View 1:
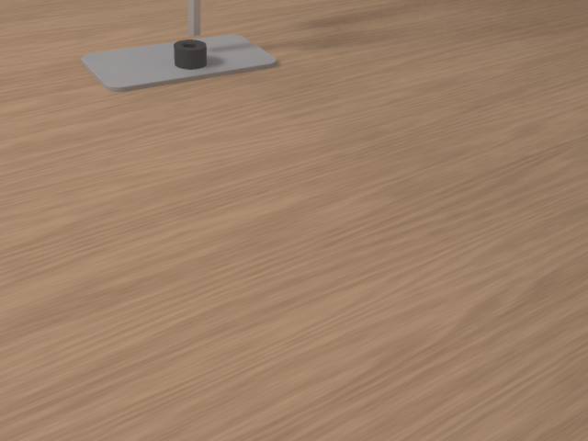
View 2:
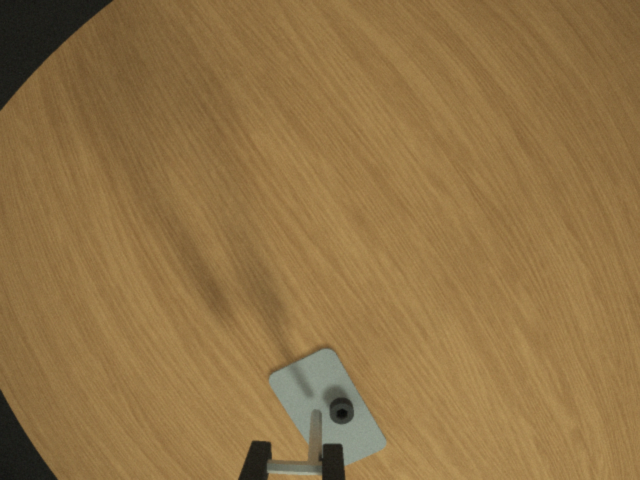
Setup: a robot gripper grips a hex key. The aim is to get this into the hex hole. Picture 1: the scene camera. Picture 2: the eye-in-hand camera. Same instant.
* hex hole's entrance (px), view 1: [190, 44]
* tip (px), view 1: [194, 33]
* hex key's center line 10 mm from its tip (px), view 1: [194, 10]
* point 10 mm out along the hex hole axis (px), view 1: [189, 20]
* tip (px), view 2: [316, 413]
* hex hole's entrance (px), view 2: [341, 414]
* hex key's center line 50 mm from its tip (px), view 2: [314, 463]
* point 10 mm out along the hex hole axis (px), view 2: [342, 422]
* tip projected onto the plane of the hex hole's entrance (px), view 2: [316, 412]
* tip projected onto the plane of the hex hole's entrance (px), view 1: [194, 34]

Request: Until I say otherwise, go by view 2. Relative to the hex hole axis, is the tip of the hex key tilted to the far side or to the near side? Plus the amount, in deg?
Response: far side, 1.3°

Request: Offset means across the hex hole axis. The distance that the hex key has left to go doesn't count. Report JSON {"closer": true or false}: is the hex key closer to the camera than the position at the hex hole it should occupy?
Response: {"closer": true}

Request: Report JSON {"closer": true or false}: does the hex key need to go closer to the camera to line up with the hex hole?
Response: {"closer": false}

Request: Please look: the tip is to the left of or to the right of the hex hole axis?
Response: left

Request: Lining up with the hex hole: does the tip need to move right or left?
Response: right

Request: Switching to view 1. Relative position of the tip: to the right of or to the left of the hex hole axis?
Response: right

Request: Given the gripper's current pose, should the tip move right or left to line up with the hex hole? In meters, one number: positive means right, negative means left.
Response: -0.002
